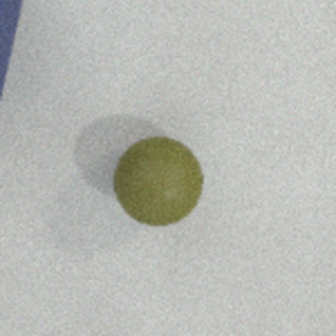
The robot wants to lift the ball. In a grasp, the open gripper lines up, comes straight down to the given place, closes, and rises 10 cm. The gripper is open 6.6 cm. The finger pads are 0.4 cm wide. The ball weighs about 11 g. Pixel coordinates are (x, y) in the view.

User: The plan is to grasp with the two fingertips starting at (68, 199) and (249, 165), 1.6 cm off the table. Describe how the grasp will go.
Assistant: It's held firmly, and lifts cleanly.
